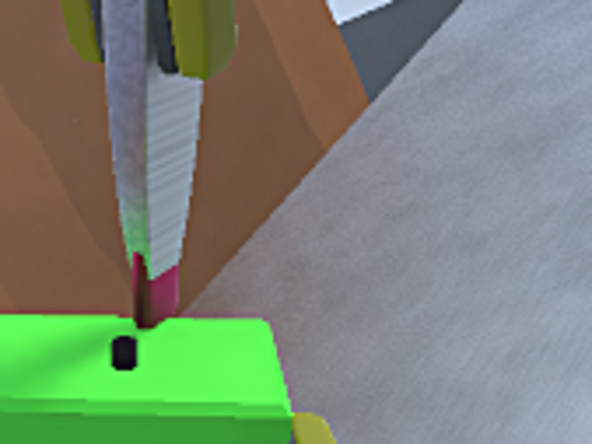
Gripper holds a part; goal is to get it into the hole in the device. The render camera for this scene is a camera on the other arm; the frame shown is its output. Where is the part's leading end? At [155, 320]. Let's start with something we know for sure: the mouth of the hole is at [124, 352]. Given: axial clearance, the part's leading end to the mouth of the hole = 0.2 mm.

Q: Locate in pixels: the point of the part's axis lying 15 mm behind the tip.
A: [155, 183]
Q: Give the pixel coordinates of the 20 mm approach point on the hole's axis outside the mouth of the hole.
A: [128, 157]
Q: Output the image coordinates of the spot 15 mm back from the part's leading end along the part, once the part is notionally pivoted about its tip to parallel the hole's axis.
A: [161, 185]
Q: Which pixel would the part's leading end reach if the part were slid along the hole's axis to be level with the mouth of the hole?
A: [155, 321]
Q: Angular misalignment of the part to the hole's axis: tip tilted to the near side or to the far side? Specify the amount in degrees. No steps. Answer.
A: 1° to the near side
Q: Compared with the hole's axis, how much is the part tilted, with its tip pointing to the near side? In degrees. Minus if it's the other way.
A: 1
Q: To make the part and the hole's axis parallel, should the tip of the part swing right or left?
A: Left
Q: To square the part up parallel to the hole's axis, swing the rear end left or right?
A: Right
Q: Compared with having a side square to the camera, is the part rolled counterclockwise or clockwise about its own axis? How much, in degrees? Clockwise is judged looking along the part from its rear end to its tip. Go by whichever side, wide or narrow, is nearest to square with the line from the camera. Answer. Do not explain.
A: 30° clockwise
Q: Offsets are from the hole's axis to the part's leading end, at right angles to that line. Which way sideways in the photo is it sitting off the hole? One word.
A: right
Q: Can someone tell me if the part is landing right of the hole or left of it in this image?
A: It's landing right of it.
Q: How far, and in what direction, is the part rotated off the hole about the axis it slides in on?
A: 31 degrees clockwise
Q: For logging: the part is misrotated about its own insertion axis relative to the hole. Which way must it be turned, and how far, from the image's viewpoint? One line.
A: counterclockwise 31 degrees
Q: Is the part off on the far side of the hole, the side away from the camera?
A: Yes
